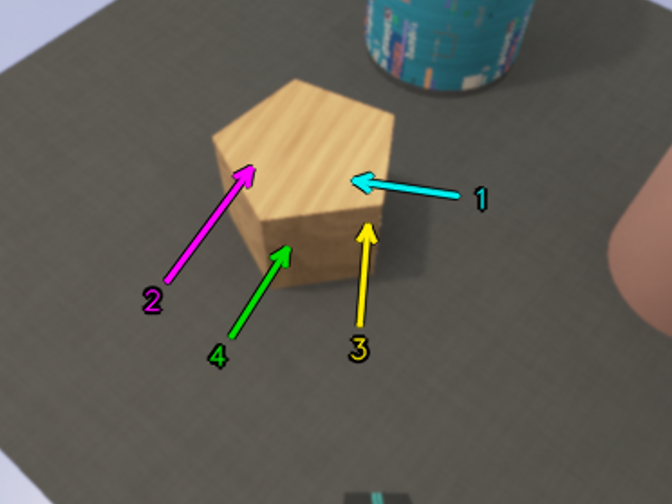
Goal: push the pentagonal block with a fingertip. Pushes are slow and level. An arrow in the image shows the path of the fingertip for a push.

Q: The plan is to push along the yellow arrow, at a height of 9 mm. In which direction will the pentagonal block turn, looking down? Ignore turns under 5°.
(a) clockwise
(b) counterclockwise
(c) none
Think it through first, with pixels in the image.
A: The push goes from [359, 325] to [367, 226].
In the image, it goes mostly up.
The center of mass is at [310, 189]. Projected to the push's height, it's at [311, 211].
The push's line passes right of the center of mass.
Pushing up, right of the center of mass, turns it counterclockwise.
Answer: b
